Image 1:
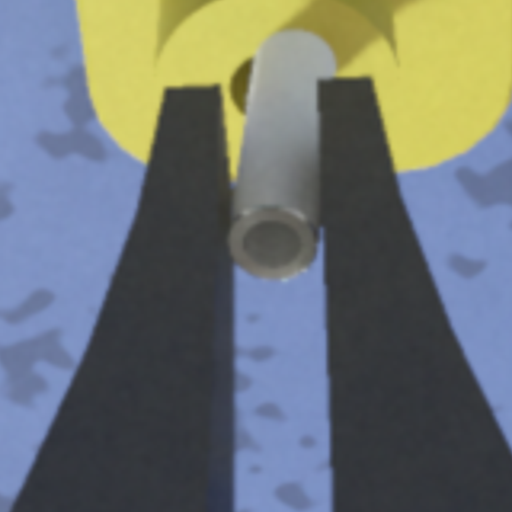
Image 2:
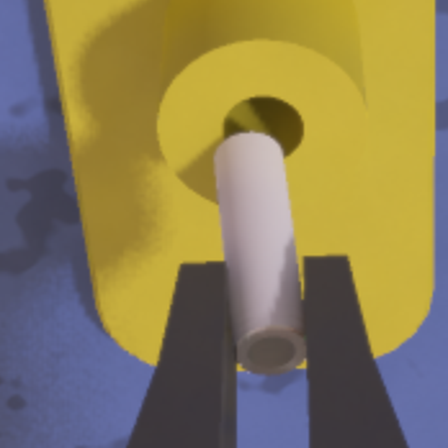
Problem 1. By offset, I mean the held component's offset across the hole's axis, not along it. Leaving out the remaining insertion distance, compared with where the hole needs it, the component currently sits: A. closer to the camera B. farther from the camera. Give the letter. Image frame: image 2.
B
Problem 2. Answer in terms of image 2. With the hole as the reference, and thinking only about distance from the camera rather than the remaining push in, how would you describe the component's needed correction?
Closer to the camera
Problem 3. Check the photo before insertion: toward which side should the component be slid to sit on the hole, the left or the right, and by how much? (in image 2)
The right, 1.3 mm
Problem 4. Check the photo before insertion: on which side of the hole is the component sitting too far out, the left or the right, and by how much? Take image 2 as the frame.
The left, 1.3 mm
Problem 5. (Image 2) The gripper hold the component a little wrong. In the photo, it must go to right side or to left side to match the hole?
Right side
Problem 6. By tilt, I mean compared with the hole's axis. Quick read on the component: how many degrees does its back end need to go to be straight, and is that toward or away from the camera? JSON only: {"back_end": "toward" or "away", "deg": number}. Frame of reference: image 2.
{"back_end": "toward", "deg": 6}
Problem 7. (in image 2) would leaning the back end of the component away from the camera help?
no
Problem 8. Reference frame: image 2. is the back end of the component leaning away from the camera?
yes
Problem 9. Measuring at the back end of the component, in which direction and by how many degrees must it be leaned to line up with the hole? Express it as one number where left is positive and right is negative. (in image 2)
+5°
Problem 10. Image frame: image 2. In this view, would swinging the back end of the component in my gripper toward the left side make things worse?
No
